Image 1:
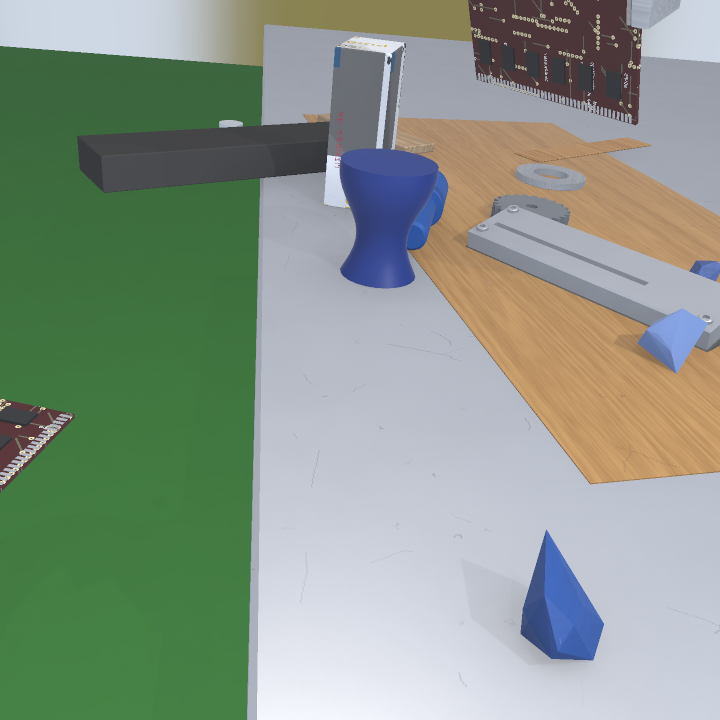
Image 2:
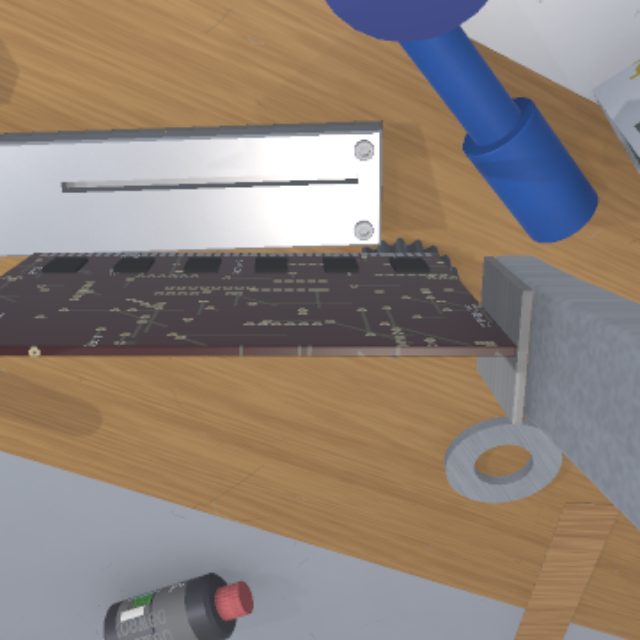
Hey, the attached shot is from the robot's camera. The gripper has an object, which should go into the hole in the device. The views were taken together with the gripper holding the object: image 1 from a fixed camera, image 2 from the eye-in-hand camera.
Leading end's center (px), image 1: (551, 100)
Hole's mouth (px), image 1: (565, 251)
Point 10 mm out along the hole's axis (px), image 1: (567, 234)
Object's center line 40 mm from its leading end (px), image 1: (547, 10)
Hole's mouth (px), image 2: (210, 182)
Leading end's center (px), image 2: (235, 256)
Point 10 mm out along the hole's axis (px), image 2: (207, 191)
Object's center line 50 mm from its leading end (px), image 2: (218, 316)
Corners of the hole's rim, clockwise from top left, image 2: (62, 182), (357, 172), (357, 183), (64, 192)
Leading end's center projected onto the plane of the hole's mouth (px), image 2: (248, 173)
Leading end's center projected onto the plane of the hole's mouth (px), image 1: (543, 246)
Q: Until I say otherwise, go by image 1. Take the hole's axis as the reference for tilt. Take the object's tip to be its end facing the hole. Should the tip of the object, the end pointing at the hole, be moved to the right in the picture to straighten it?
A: No
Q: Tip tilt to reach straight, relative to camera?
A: 6° toward the camera.
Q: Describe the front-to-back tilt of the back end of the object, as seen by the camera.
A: Leaning toward the camera
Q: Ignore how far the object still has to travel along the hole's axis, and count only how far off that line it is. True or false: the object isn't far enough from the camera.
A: False
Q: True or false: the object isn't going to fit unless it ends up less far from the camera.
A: True
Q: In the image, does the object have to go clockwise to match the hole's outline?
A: No.
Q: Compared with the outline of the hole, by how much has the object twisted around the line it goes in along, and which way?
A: Clockwise, 2°.
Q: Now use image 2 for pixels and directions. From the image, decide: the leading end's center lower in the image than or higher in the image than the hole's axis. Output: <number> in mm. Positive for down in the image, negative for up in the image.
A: -3.0
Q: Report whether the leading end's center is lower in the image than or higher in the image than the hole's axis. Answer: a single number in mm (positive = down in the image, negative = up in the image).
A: -3.0
